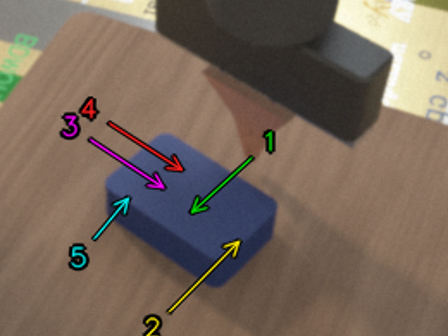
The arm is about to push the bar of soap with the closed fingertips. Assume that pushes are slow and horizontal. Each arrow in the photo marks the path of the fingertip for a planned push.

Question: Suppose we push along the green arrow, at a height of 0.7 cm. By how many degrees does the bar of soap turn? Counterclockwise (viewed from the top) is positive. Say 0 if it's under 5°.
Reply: 0
